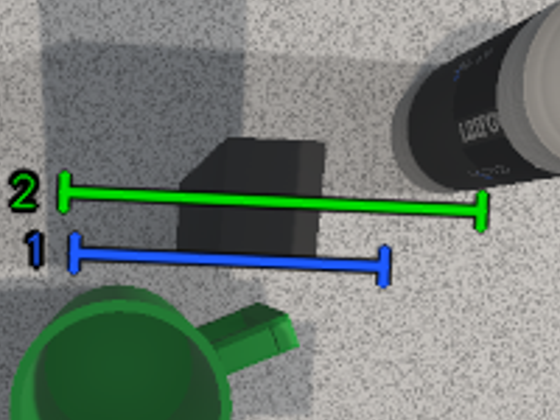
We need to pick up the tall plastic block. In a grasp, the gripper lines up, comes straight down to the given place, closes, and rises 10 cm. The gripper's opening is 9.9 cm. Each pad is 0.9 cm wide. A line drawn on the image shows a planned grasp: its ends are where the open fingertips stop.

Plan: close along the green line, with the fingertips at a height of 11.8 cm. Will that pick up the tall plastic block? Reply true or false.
false
